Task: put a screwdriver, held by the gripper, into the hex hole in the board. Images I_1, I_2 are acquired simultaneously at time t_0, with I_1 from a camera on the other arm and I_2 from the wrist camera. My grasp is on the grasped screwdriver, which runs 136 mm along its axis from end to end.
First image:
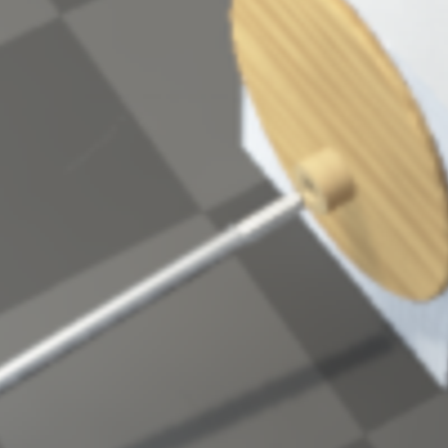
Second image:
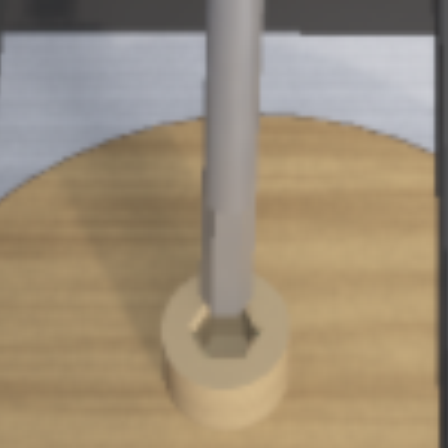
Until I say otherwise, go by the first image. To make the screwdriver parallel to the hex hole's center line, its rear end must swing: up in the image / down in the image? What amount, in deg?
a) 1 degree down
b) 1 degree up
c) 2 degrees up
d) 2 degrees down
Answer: c
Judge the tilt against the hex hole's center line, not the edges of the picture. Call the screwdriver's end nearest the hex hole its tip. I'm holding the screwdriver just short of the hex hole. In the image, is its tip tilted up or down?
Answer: Up
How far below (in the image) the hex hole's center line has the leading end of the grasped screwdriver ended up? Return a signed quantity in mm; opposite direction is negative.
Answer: +0.6
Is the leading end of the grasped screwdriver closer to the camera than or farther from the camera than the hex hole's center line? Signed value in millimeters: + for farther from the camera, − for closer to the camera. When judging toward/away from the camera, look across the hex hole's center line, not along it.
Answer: +1.1
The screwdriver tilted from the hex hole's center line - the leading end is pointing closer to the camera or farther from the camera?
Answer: Closer
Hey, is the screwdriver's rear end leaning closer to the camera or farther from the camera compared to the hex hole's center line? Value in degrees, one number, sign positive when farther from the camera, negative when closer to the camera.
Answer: +8
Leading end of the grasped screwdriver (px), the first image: (300, 199)
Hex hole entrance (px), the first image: (309, 190)
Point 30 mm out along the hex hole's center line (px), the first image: (130, 290)
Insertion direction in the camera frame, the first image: [0.84, -0.48, 0.26]
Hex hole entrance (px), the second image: (225, 327)
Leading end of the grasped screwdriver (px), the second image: (226, 298)
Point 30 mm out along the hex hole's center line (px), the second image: (211, 51)
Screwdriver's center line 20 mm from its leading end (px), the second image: (232, 80)
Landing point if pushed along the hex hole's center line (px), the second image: (226, 310)
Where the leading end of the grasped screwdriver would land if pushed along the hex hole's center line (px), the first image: (309, 194)
